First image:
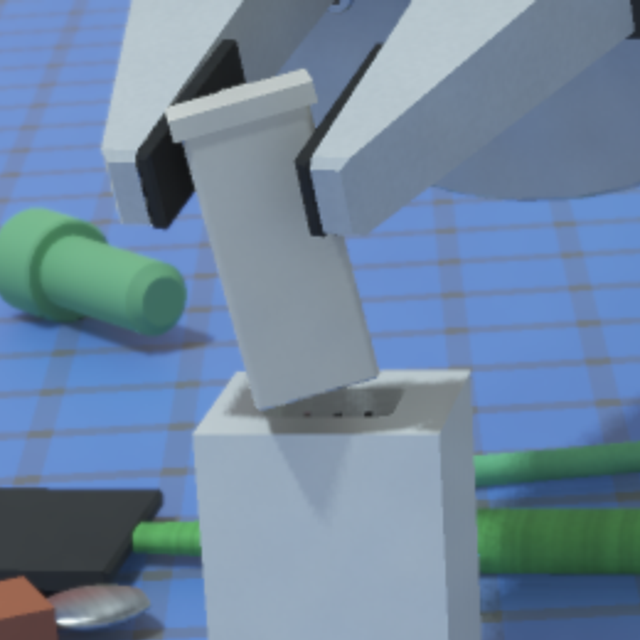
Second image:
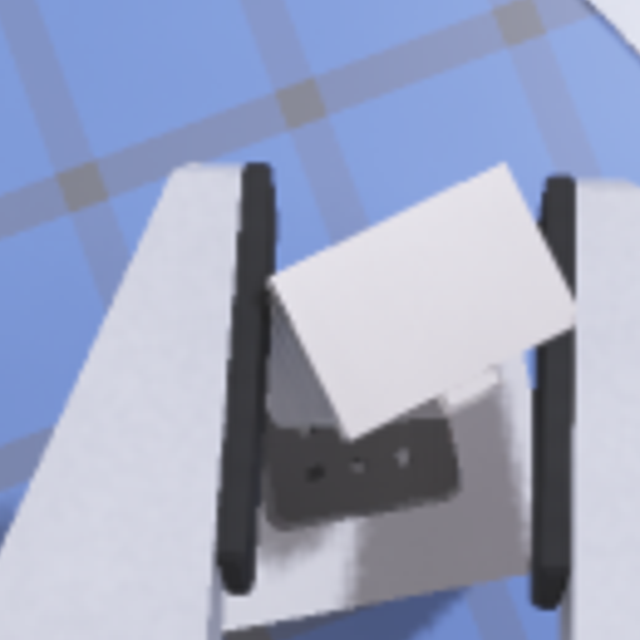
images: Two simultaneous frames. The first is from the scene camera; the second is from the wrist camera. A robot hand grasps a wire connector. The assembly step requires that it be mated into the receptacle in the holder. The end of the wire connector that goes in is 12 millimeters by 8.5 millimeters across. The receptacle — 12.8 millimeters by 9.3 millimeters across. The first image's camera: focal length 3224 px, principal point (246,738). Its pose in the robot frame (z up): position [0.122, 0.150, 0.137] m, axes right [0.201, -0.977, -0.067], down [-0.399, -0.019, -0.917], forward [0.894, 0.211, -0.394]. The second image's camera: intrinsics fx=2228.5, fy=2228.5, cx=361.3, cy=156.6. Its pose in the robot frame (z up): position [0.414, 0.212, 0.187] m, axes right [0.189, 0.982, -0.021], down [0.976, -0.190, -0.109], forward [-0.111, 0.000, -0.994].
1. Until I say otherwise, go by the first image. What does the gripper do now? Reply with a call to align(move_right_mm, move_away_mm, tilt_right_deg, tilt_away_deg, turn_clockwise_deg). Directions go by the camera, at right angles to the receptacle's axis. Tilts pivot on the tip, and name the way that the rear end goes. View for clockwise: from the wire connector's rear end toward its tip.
align(1.7, 7.2, 11, -3, 16)

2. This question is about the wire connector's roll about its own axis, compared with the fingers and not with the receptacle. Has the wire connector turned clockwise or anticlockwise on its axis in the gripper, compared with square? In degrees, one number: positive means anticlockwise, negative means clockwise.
29.1
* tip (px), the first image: (315,385)
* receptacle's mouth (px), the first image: (334,401)
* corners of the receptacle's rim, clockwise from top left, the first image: (279,387), (407,387), (391,416), (260,416)
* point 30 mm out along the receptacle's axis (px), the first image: (316,92)
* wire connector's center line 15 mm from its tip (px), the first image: (274,232)
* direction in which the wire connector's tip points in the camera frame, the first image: [0.26, 0.91, 0.33]
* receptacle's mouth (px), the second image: (353,444)
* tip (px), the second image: (332,328)
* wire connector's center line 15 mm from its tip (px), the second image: (378,314)
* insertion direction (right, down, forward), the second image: [0.02, 0.11, 0.99]
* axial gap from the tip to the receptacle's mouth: 4.0 mm
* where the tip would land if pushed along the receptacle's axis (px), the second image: (335,330)
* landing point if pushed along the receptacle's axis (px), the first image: (318,425)
